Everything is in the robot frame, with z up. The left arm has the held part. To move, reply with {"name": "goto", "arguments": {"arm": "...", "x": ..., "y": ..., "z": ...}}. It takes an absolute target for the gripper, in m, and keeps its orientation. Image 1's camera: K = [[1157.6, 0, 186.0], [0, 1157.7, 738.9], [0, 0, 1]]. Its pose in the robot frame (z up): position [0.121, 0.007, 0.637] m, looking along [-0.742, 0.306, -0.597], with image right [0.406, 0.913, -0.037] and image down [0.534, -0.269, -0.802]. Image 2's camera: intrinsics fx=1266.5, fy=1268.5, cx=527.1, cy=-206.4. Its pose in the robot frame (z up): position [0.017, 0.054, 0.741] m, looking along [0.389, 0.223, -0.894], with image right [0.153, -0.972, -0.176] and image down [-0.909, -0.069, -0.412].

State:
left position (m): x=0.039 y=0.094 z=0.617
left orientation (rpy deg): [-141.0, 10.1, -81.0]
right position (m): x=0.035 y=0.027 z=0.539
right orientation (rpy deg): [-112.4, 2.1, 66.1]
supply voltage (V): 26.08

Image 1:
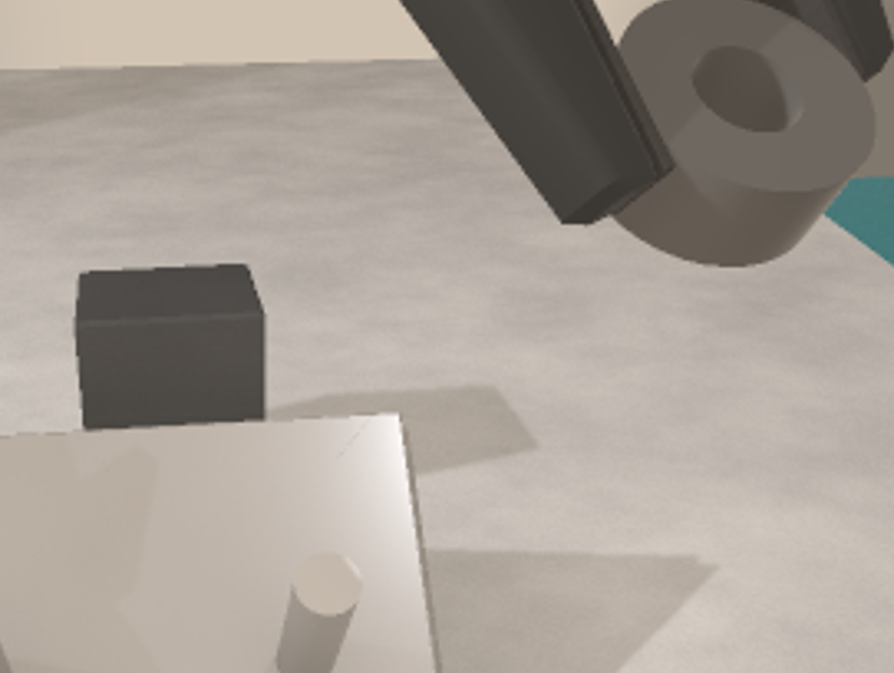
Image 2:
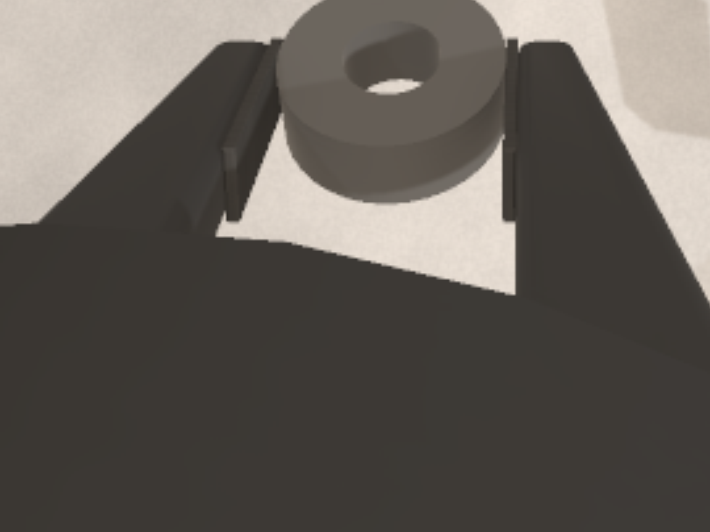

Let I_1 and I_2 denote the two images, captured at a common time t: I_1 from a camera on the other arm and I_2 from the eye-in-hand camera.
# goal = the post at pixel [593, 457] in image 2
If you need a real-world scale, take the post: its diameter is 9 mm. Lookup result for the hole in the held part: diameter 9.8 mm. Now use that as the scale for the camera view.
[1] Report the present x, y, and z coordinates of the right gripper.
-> x=0.035 y=0.027 z=0.539

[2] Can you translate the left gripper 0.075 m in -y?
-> {"name": "goto", "arguments": {"arm": "left", "x": 0.039, "y": 0.019, "z": 0.617}}

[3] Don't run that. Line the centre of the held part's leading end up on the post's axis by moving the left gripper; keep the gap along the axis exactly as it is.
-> {"name": "goto", "arguments": {"arm": "left", "x": 0.039, "y": 0.065, "z": 0.609}}
